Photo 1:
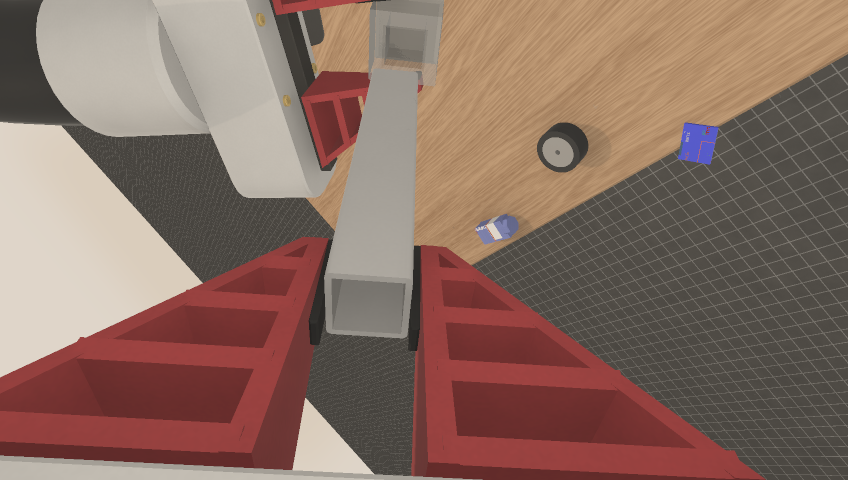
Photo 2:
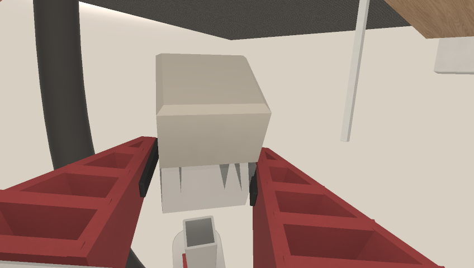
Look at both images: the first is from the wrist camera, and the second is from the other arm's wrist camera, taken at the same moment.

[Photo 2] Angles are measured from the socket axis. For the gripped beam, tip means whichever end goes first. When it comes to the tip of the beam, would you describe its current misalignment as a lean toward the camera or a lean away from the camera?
Toward
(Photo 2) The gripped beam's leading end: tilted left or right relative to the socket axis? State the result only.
Left
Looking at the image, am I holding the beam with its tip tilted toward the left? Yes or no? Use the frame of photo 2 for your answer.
Yes
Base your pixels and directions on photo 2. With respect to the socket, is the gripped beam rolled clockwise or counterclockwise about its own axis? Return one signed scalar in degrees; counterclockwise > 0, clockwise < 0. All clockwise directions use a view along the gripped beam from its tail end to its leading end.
0
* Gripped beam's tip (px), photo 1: [394, 92]
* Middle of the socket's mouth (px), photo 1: [404, 49]
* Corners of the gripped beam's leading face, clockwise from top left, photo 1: [372, 68], [418, 72], [414, 115], [371, 111]
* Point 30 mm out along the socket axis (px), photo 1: [397, 82]
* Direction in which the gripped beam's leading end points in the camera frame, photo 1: [0.01, -0.60, 0.80]
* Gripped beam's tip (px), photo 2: [199, 231]
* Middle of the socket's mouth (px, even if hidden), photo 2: [200, 176]
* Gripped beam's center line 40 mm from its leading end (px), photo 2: [201, 262]
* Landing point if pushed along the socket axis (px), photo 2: [205, 176]
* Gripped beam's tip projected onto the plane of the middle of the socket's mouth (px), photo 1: [404, 45]
